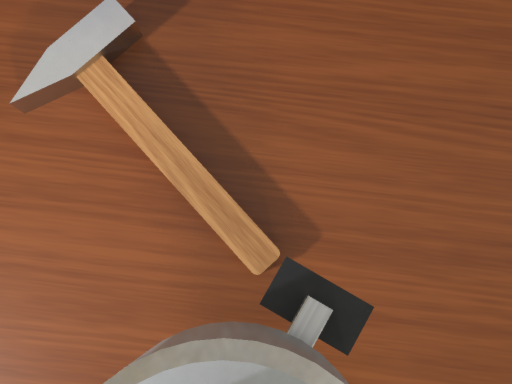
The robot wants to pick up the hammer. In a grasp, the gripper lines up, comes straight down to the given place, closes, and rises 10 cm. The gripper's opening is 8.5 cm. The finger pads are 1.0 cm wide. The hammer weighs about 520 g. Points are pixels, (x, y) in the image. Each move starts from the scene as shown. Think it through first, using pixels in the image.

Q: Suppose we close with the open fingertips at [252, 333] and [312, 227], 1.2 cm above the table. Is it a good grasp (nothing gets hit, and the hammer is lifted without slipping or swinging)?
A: Way in: clear.
Between the pads: nothing. They close 0.6 cm to the side of it.
Answer: No.

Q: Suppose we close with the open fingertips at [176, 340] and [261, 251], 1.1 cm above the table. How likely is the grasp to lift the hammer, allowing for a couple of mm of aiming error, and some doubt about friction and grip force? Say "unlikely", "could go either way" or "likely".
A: Way in: a finger hits the hammer at [267, 255].
Answer: unlikely
